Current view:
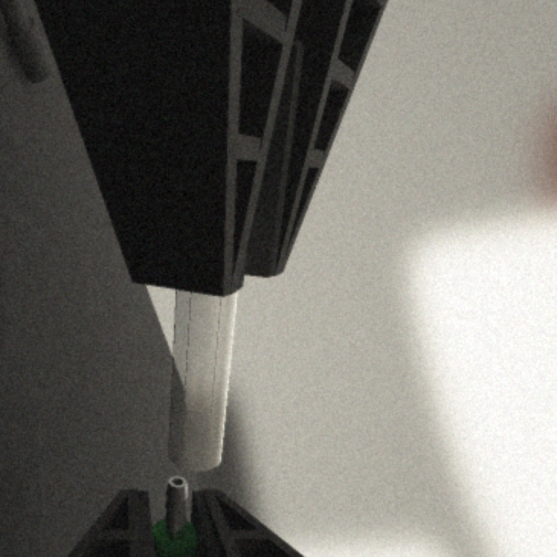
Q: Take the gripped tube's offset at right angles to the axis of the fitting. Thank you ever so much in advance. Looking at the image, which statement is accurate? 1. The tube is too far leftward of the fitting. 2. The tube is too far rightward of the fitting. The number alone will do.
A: 2
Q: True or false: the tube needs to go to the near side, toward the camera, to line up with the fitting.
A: False
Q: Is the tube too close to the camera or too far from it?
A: Too close
